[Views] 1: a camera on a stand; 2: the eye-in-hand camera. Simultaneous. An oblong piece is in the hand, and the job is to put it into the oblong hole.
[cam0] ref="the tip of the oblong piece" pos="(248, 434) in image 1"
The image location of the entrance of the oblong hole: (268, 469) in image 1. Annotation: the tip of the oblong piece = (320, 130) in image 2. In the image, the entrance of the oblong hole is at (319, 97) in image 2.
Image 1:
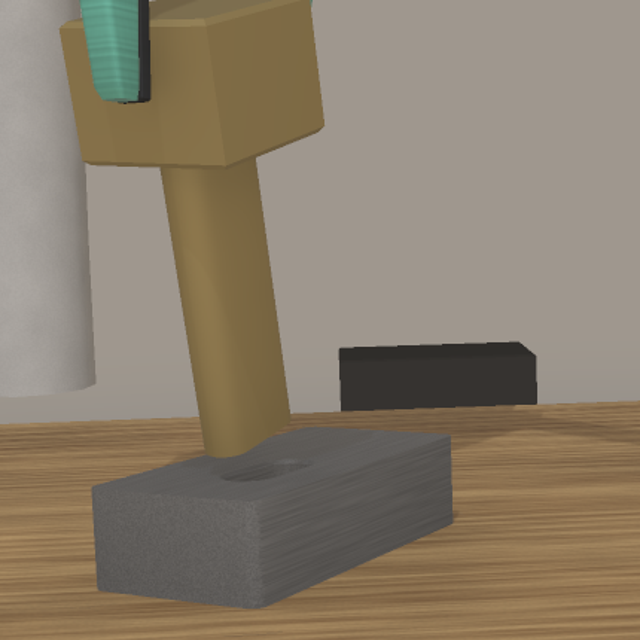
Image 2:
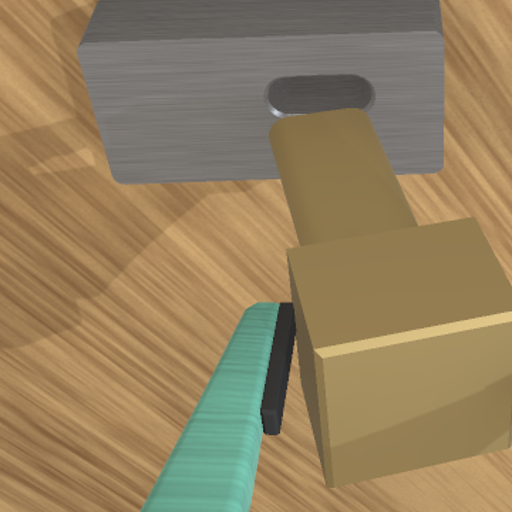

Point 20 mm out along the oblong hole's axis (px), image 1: (263, 363)
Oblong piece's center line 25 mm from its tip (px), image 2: (345, 198)
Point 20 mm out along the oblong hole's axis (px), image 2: (315, 153)
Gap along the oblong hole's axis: 6 mm
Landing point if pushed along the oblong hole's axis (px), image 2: (321, 113)
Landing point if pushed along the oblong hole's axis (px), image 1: (250, 468)
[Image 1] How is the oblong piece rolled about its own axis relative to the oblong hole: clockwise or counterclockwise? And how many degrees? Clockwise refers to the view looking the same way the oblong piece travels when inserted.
Clockwise, 1°
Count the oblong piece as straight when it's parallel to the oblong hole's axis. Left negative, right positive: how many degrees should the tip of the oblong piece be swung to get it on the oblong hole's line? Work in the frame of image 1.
-5°
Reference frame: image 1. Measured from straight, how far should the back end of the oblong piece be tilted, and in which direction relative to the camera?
13°, away from the camera
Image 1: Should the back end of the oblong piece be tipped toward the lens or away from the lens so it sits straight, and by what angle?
Away from the lens, 13°
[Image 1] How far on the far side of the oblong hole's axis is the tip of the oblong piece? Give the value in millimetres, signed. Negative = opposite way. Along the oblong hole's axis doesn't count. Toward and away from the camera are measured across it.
2
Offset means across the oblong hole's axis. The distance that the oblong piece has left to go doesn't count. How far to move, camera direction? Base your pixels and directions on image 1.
2 mm toward the camera.
